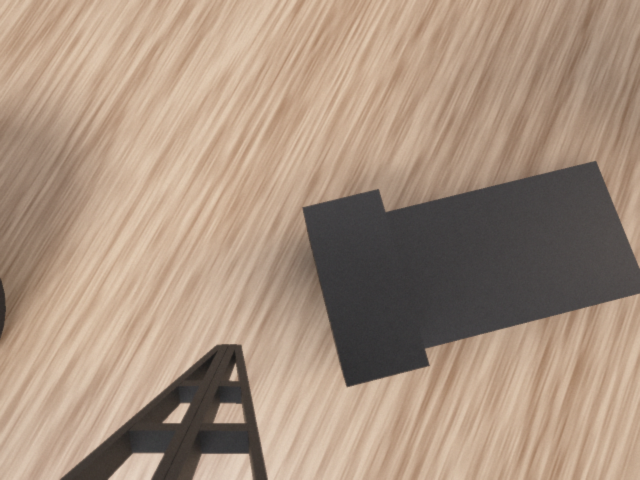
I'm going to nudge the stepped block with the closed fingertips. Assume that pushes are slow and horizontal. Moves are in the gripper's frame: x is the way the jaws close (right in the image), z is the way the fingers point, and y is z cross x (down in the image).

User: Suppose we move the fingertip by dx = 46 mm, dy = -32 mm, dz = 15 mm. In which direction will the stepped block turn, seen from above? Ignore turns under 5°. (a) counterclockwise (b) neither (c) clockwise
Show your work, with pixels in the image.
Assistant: The push goes from [229, 350] to [370, 242].
In the image, it goes mostly right.
The center of mass is at [432, 270]. Projected to the push's height, it's at [454, 262].
The push's line passes above the center of mass.
Pushing right, above the center of mass, turns it clockwise.
Answer: c
